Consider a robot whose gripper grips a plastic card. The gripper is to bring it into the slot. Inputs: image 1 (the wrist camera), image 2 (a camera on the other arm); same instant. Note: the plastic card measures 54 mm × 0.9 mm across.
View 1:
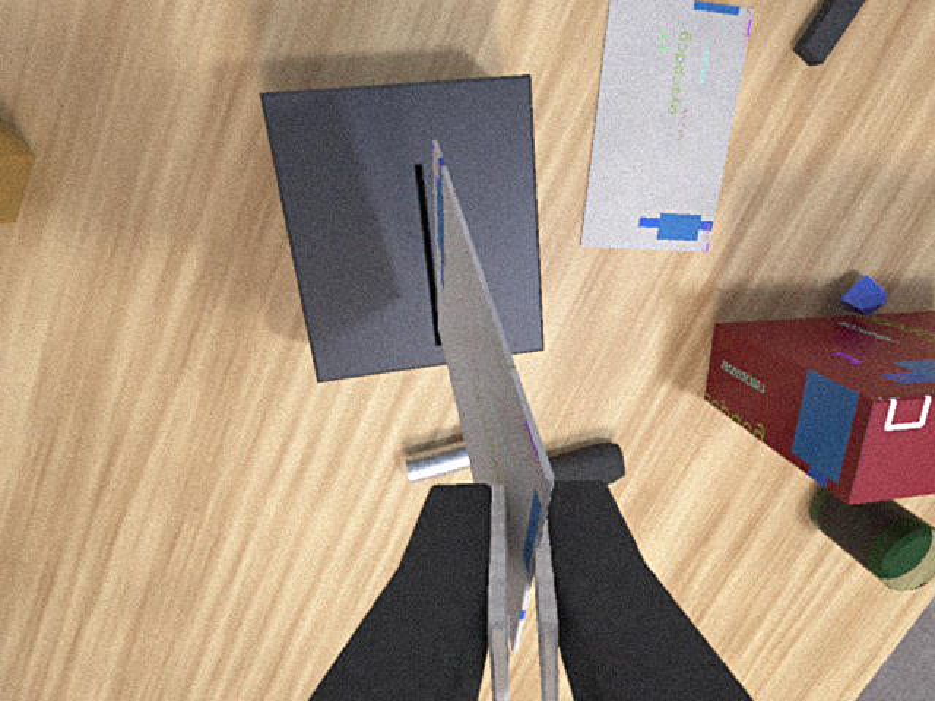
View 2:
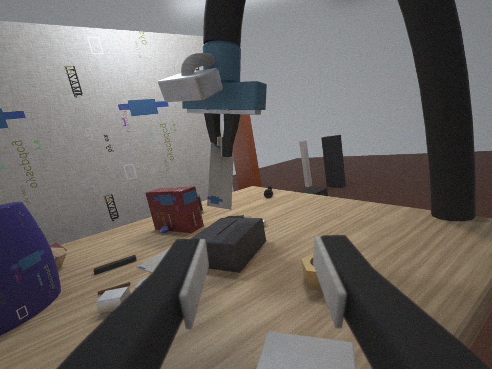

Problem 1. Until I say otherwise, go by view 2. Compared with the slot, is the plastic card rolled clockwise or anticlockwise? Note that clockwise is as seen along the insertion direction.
clockwise

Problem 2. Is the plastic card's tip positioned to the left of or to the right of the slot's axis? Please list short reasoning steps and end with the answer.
Tip at (219, 207), slot at (227, 226)
Gap along the axis ≈ 31.5 mm
Pushed straight in, it lands at (224, 229)
Its miss has a component of 3.6 px to the left
Scale that way ≈ 0.71 px/mm
Offset = 3.6 / 0.71 = 5.1 mm
Answer: left

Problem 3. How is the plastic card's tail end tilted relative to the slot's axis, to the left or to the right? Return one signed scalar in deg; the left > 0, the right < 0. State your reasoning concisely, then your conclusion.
Tip at (219, 207)
50 mm back along its center line: (221, 172)
If it were straight, that would be at (212, 172)
The difference has a component of 9.1 px to the right
At about 0.73 px/mm, that's 9.1 / 0.73 = 12.5 mm
Its tail end leans asin(12.5 / 50) = 14° that way, so its tip points to the left
Answer: -14

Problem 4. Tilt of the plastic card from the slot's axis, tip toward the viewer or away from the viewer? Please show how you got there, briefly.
If it were straight, the plastic card would be seen about 75° from end-on
It's seen about 95° from end-on
Its tail end leans 95 - 75 = 20° away from the viewer, so its tip points toward the viewer
Answer: toward

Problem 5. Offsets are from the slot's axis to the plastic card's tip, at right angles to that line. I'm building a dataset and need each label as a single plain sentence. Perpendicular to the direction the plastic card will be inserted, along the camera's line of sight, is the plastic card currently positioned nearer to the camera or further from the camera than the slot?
It is positioned nearer to the camera.

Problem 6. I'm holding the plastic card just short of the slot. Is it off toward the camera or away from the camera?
It's off toward the camera.
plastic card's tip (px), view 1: (437, 246)
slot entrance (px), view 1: (429, 259)
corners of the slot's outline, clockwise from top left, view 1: (414, 165), (421, 165), (442, 343), (436, 344)
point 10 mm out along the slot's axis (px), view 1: (432, 265)
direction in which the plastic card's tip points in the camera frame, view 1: [-0.21, -0.69, 0.69]
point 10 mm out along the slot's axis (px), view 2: (226, 220)
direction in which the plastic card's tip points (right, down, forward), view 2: [-0.03, 0.98, -0.19]
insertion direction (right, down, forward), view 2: [0.18, 0.97, 0.19]
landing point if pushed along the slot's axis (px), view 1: (426, 231)

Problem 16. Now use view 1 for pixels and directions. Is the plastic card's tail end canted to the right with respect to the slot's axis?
yes

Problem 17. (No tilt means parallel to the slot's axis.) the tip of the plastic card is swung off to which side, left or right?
left
